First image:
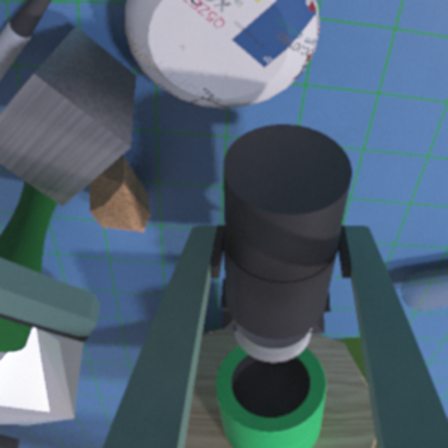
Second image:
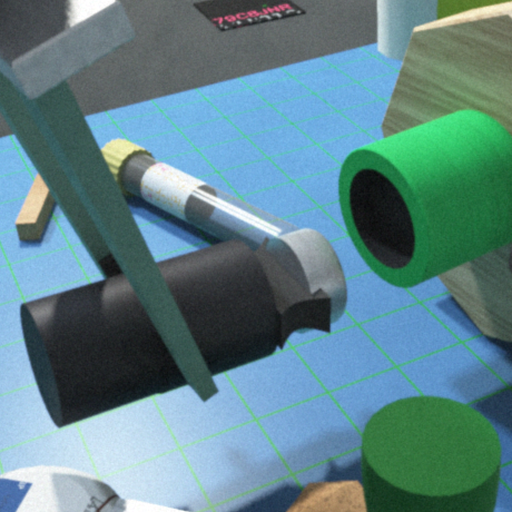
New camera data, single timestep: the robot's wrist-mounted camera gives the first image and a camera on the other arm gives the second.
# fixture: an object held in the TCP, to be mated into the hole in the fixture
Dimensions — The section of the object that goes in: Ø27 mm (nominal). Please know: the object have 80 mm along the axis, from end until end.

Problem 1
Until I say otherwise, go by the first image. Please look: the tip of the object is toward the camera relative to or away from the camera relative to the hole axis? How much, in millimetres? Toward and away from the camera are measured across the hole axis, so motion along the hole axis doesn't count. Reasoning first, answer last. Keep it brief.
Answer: The first image: tip at (272, 329), hole at (270, 382)
The second image: tip at (321, 274), hole at (380, 219)
Let g be the gap along the axis, d the offset away from the first image's camera, and s the offset to the right in the first image
s ≈ 1.1 mm
In the first image it looks 18.6 mm out along the axis: 0.46 g + 0.89 d - 0.01 s = 18.6
In the second image it looks 20.6 mm out along the axis: 0.86 g + 0.31 d + 0.41 s = 20.6
Solving: g = 19.5 mm, d = 10.8 mm
So: 10.8 mm away
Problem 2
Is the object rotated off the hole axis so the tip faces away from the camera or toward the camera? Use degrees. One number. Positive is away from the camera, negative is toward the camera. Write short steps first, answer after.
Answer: Tip at (272, 329)
50 mm back along its center line: (280, 241)
If it were straight, that would be at (270, 233)
The difference has a component of 7.6 px toward the camera
At about 2.64 px/mm, that's 7.6 / 2.64 = 2.9 mm
Its tail end leans asin(2.9 / 50) = 3° that way, so its tip points away from the camera
So: 3
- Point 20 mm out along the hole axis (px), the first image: (270, 355)
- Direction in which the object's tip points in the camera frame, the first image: [-0.06, 0.66, 0.75]
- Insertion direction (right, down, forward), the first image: [0.00, 0.70, 0.71]
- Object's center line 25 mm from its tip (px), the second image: (240, 300)
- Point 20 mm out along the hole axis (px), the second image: (320, 243)
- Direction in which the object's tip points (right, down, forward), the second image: [0.89, -0.26, 0.38]
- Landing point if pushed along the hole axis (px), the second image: (379, 250)
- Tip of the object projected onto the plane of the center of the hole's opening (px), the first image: (273, 357)
